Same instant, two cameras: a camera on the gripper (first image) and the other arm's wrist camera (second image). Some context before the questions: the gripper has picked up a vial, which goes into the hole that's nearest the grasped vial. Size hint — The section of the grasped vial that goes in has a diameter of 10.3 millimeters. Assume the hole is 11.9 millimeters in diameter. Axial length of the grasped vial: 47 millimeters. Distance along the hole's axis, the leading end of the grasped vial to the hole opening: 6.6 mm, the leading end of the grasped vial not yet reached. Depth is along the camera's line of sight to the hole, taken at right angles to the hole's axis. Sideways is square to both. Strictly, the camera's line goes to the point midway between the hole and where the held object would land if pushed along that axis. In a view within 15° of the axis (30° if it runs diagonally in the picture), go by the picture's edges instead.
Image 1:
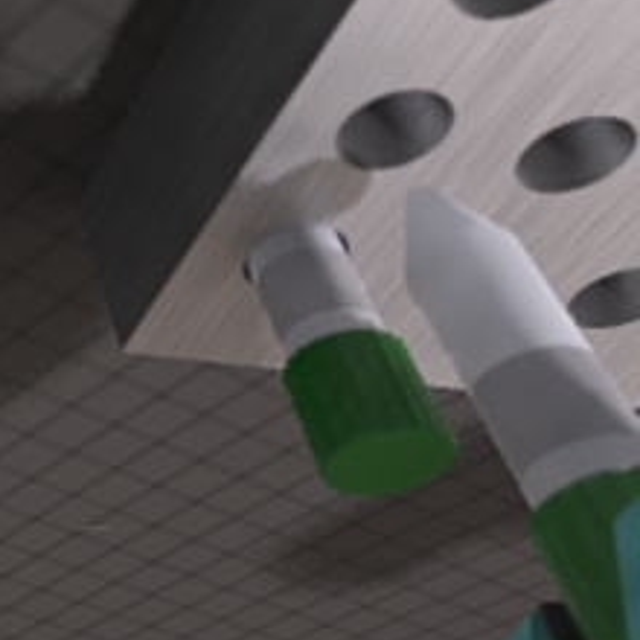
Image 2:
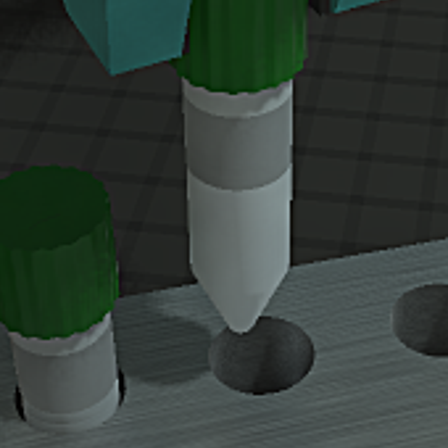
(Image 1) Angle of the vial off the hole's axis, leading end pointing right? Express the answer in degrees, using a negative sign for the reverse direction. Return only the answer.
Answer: -1
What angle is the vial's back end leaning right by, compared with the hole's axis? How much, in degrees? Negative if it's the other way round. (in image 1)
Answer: 1
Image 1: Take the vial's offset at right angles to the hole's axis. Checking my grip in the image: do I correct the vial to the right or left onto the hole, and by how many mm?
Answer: Right, 1 mm
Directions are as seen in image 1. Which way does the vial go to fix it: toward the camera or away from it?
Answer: Toward the camera, 3 mm.
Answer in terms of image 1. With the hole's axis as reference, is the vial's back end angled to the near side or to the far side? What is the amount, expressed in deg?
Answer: Near side, 1°
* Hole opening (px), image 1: x=393, y=131
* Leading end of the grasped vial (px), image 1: x=419, y=194
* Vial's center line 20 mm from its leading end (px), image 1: x=517, y=353
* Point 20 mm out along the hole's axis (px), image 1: x=483, y=280
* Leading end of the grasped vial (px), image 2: x=240, y=324
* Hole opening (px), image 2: x=261, y=354
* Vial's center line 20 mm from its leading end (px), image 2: x=239, y=180
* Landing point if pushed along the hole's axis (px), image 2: x=242, y=366
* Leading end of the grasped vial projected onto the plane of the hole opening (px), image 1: x=392, y=148
